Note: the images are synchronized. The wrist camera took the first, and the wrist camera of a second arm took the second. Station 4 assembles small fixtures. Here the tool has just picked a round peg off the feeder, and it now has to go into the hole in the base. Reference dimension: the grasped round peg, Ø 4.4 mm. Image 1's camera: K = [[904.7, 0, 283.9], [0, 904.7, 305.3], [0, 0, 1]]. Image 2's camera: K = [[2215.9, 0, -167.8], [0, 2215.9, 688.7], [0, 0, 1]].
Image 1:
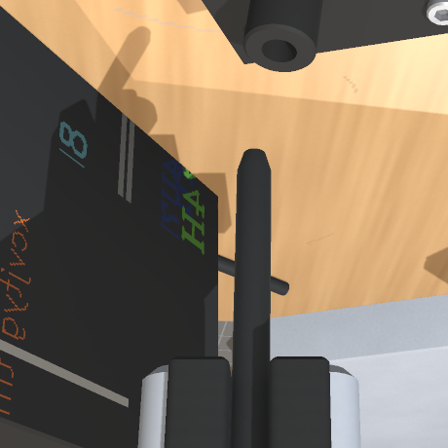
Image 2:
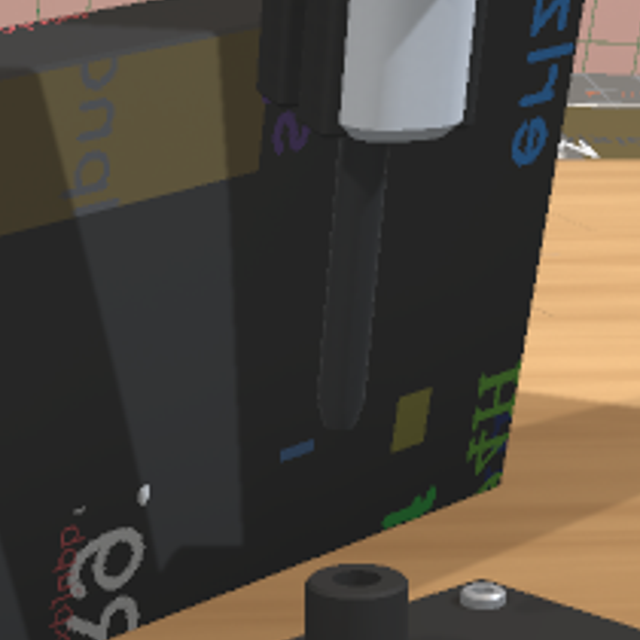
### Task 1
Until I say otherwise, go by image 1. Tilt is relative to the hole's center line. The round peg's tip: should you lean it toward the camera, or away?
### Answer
toward

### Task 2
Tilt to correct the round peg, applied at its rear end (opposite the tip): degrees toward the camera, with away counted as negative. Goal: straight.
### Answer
-3°

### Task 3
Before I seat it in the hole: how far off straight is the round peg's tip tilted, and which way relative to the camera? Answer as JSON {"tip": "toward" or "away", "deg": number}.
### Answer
{"tip": "away", "deg": 3}

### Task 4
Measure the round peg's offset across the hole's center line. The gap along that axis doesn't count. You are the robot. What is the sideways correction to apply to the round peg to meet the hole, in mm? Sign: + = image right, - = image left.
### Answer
+1 mm

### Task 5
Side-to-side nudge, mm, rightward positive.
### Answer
1 mm

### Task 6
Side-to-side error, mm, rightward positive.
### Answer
-1 mm

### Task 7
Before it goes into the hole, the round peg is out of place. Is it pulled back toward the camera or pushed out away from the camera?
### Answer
Pushed out

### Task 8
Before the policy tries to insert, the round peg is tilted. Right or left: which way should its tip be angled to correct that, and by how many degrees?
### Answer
Right, 7 degrees

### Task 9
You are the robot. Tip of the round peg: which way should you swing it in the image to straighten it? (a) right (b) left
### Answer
a

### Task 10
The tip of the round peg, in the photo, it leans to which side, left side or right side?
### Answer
left
